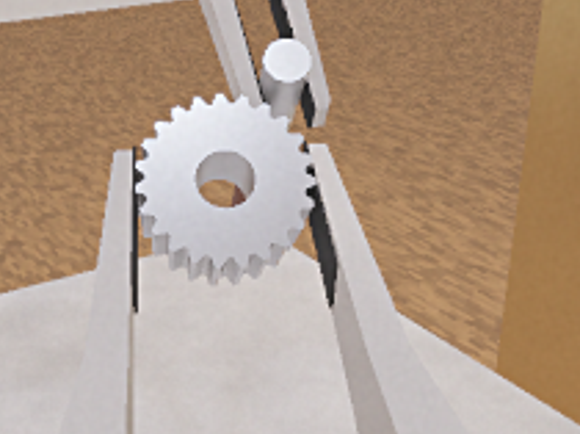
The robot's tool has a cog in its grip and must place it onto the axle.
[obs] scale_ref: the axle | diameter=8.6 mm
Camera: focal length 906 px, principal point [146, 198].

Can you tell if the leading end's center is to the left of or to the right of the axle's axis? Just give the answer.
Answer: left
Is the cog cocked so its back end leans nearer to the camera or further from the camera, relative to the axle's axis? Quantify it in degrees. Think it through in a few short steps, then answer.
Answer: If it were straight, the cog would be seen about 17° from end-on
It's seen about 16° from end-on
Its back end leans 17 - 16 = 1° nearer to the camera, so its leading end points further from the camera
Final answer: nearer, 1°
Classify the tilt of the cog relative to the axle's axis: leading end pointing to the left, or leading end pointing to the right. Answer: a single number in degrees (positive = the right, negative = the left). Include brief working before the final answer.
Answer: Leading end at [219, 205]
10 mm back along its center line: [222, 189]
If it were straight, that would be at [222, 187]
The difference has a component of 1.0 px to the right
At about 6.15 px/mm, that's 1.0 / 6.15 = 0.2 mm
Its back end leans asin(0.2 / 10) = 1° that way, so its leading end points to the left
Final answer: -1
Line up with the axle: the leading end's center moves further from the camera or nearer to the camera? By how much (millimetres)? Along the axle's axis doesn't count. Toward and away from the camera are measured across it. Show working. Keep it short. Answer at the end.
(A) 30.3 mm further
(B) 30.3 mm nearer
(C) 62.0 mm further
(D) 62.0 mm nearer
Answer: Leading end at [219, 205], axle at [287, 60]
Gap along the axis ≈ 1.0 mm
Pushed straight on, it lands at [219, 206]
Its miss has a component of 158.0 px nearer to the camera
Scale that way ≈ 5.21 px/mm
Offset = 158.0 / 5.21 = 30.3 mm
Final answer: A
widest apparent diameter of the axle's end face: 47 px
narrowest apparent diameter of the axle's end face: 42 px
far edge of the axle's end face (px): [292, 39]
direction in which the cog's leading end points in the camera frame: [0.02, 0.27, 0.96]
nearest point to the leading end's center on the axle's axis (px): [288, 57]
